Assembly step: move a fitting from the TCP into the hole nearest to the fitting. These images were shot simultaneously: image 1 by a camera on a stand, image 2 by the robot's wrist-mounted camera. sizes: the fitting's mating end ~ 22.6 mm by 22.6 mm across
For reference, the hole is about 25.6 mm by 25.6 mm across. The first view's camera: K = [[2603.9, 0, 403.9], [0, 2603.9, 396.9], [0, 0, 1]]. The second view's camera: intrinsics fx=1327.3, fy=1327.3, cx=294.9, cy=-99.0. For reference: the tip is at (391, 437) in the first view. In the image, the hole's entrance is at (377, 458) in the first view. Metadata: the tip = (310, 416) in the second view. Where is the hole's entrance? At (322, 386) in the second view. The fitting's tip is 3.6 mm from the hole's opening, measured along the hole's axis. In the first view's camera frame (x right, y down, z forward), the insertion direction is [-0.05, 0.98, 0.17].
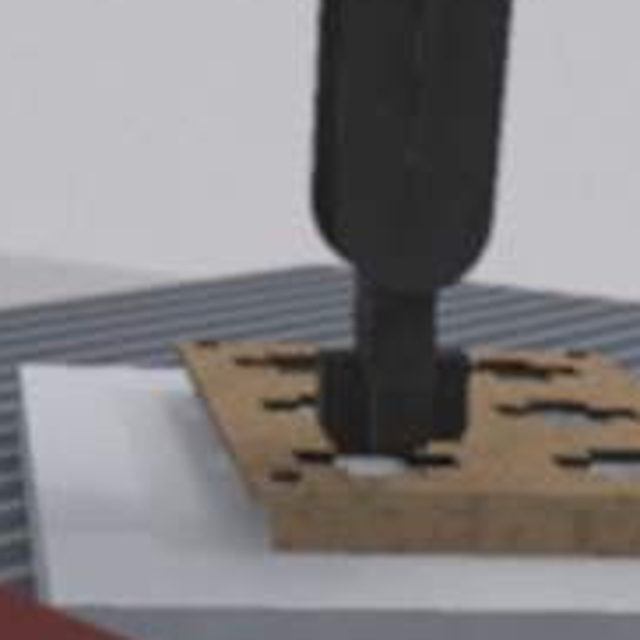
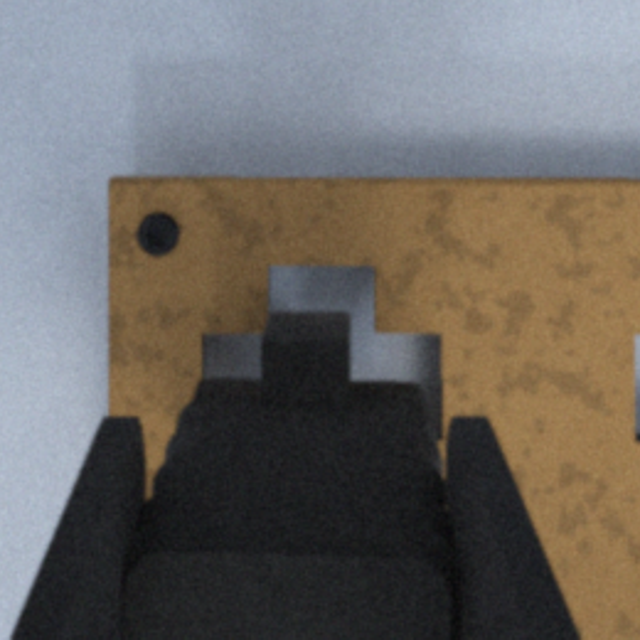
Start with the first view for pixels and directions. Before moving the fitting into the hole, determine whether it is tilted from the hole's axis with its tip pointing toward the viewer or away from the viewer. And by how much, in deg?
2.3 degrees away
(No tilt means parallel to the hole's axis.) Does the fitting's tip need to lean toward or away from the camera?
It needs to lean toward the camera.
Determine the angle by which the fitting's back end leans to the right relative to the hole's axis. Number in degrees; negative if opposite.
-1.5
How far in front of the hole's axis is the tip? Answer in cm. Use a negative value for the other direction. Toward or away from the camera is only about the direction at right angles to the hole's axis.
0.09
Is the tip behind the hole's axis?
No
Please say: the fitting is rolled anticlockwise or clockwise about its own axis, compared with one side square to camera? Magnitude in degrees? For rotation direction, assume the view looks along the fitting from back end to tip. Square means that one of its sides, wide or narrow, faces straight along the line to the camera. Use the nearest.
9.5 degrees anticlockwise
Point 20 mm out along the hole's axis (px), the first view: (384, 330)
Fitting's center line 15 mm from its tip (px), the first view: (393, 342)
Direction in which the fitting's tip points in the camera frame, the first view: [-0.03, 0.98, 0.20]
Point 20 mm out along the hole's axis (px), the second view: (323, 463)
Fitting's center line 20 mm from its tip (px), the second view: (301, 492)
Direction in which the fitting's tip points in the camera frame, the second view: [0.05, 0.05, 1.00]
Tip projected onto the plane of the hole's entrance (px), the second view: (310, 403)
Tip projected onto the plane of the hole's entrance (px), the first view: (389, 460)
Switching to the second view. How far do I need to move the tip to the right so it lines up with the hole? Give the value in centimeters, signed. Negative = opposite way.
0.12
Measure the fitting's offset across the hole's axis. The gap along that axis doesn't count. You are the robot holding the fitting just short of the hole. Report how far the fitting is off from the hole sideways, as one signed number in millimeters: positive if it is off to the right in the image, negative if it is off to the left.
-1.2 mm
